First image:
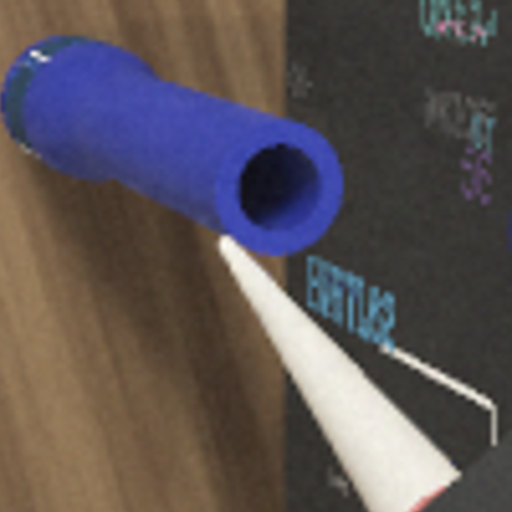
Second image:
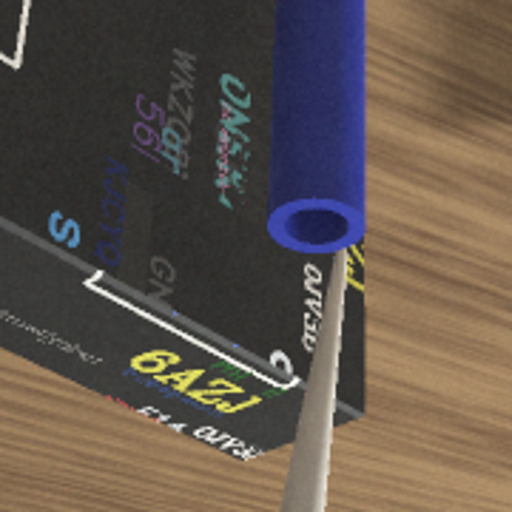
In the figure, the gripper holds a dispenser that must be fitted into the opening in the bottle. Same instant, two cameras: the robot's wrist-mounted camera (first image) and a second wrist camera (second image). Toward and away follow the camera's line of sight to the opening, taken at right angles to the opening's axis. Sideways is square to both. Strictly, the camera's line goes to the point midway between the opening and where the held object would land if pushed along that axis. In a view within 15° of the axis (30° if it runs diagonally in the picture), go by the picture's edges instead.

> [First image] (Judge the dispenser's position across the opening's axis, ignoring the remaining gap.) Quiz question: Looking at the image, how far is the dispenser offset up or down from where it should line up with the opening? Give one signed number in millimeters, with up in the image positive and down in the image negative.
-5.1 mm
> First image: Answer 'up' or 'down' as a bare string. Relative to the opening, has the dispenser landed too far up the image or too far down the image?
down
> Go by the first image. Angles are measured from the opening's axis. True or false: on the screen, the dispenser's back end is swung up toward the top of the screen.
False
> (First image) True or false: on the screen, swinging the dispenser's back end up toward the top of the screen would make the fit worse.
False
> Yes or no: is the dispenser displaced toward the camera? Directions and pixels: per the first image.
Yes
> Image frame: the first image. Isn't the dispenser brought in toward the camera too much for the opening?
Yes
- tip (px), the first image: (226, 244)
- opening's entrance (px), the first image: (279, 187)
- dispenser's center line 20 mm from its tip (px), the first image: (300, 343)
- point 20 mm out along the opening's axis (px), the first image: (358, 220)
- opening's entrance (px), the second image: (316, 226)
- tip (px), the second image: (341, 253)
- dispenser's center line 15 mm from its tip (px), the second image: (321, 386)
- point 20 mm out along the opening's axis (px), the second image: (313, 411)
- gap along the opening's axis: 6.9 mm
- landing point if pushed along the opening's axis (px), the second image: (342, 192)
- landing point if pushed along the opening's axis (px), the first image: (203, 232)
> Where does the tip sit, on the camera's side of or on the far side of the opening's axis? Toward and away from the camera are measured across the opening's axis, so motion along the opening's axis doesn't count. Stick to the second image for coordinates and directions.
camera's side
